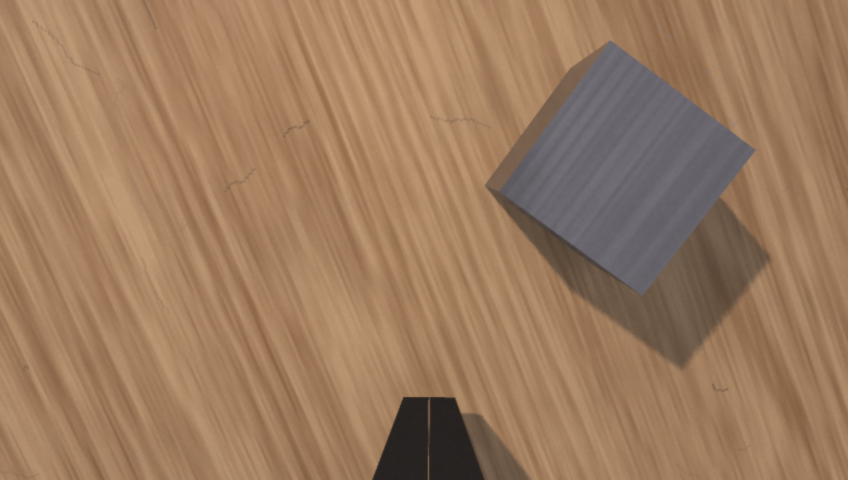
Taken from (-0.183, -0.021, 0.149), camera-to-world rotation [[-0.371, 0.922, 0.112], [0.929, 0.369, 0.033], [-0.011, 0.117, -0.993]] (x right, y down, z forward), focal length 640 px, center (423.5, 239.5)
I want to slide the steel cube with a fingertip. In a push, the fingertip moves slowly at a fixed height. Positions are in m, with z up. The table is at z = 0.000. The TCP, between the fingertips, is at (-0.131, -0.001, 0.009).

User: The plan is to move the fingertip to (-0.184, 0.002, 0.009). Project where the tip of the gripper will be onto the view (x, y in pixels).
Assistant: (534, 200)

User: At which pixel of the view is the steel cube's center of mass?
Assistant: (602, 170)

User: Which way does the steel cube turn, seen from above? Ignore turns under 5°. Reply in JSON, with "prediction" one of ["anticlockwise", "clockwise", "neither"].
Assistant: {"prediction": "clockwise"}

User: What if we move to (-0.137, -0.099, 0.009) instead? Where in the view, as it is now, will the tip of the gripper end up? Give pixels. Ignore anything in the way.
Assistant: (32, 227)

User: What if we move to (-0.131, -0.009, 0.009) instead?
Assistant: (399, 397)
